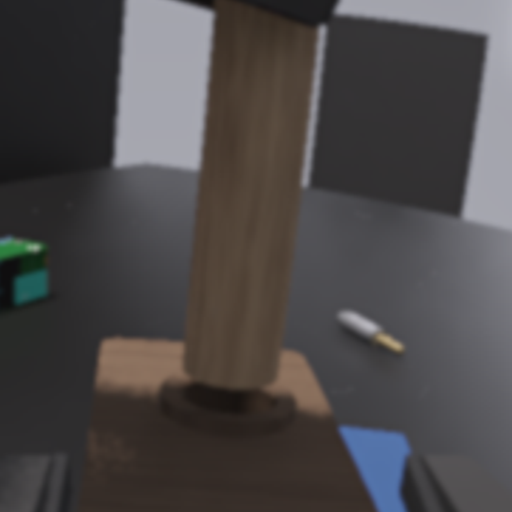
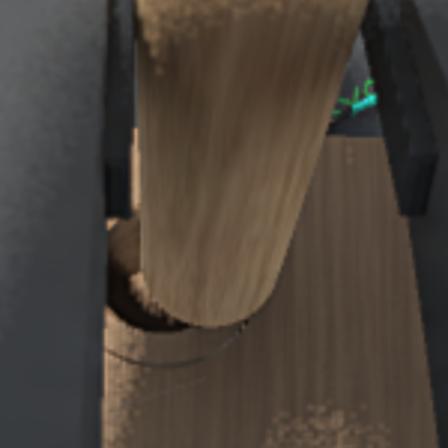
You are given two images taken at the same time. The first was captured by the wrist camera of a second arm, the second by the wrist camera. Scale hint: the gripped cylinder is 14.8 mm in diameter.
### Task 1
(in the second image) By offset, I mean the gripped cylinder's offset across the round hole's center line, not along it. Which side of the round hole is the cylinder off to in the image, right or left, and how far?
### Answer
Right, 5.1 mm
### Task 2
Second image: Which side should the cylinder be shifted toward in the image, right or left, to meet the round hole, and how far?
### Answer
Left, 5.1 mm
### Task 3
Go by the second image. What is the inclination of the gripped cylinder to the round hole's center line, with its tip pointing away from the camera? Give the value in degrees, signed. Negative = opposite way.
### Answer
0
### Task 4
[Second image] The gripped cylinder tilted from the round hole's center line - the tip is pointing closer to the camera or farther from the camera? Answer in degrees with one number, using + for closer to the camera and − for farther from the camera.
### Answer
0
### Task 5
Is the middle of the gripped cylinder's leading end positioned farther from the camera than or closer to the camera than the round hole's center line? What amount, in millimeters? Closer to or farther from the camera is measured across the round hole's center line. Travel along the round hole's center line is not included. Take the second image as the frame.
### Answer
Closer, 0.5 mm
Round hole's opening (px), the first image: (228, 393)
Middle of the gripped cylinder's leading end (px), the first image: (230, 370)
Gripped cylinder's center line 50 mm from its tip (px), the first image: (265, 39)
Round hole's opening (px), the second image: (162, 266)
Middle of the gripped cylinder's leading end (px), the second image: (209, 259)
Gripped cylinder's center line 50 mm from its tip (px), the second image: (242, 42)
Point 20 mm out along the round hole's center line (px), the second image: (164, 206)
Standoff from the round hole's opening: 5.8 mm
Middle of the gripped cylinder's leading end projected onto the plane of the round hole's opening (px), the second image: (207, 275)
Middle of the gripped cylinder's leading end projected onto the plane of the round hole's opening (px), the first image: (226, 405)
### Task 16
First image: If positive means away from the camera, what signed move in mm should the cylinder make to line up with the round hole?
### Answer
+5.1 mm
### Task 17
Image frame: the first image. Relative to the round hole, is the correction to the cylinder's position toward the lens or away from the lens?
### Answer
Away from the lens
